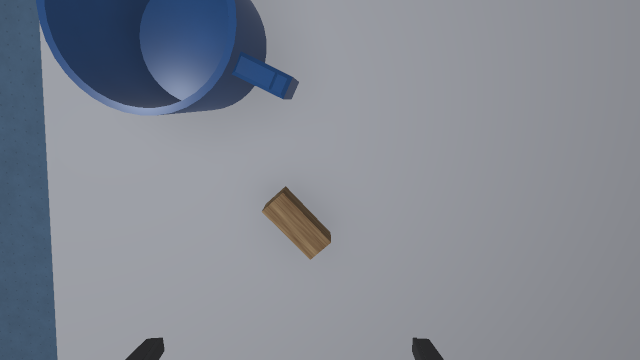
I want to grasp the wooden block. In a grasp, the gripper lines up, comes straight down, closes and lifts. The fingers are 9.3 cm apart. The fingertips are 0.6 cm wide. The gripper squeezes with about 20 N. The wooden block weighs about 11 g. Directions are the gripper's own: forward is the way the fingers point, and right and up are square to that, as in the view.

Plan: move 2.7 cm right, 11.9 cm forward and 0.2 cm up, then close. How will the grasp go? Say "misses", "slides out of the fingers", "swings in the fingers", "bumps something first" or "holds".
bumps something first

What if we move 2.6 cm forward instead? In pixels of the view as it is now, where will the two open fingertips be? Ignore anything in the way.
(191, 301) and (396, 301)

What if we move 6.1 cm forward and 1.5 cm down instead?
(218, 288) and (381, 288)
